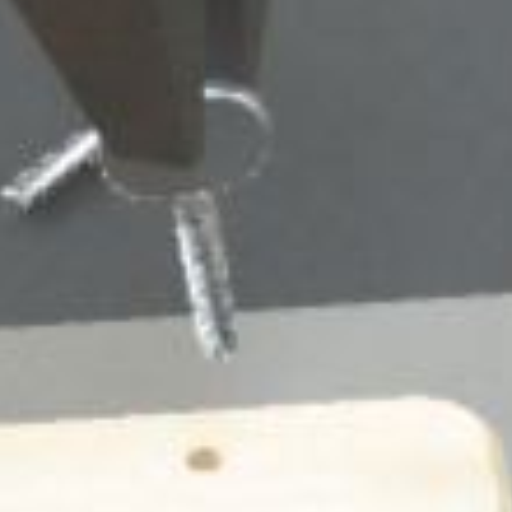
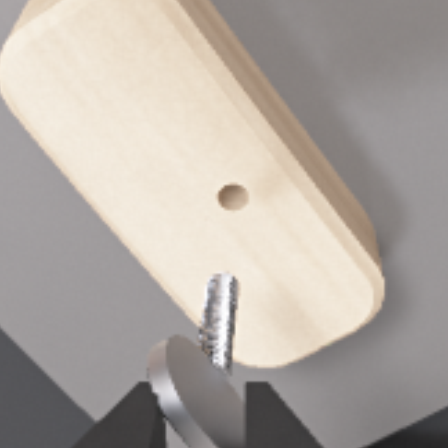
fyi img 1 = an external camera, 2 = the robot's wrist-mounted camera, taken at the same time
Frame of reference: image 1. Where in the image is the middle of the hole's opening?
[205, 459]

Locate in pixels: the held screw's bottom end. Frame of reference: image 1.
[220, 347]

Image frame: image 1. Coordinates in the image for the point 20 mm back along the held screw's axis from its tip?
[190, 184]

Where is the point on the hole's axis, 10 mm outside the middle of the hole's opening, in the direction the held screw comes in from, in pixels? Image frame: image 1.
[203, 382]

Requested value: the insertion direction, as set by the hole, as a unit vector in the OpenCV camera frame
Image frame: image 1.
[0.10, 0.79, 0.61]

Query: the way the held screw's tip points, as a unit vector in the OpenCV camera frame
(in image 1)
[0.22, 0.79, 0.57]

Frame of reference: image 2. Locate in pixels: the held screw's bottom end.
[223, 285]

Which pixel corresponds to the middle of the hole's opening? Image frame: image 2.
[233, 197]

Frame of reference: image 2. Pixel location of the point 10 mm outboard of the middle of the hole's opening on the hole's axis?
[232, 240]

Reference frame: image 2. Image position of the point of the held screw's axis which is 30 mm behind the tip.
[202, 439]

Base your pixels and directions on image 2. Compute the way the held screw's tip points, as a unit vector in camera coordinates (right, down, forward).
[0.01, -0.24, 0.97]

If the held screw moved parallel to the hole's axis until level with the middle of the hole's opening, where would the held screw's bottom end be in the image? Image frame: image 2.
[225, 213]

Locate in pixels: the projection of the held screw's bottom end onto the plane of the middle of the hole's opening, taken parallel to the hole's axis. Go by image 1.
[222, 473]

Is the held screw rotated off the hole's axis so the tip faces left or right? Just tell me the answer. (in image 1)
Right

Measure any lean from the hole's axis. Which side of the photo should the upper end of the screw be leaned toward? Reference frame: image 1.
The right.

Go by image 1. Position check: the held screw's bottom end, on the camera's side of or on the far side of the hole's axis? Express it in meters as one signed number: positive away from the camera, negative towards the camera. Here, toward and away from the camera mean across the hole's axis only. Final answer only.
-0.0021

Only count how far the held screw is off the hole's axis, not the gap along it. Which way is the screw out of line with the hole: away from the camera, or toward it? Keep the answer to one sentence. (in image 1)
It is out of line toward the camera.

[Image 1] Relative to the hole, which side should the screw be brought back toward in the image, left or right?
Left

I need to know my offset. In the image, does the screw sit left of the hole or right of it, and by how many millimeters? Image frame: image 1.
Right of it, 1.7 mm

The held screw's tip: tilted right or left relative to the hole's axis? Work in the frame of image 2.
Right
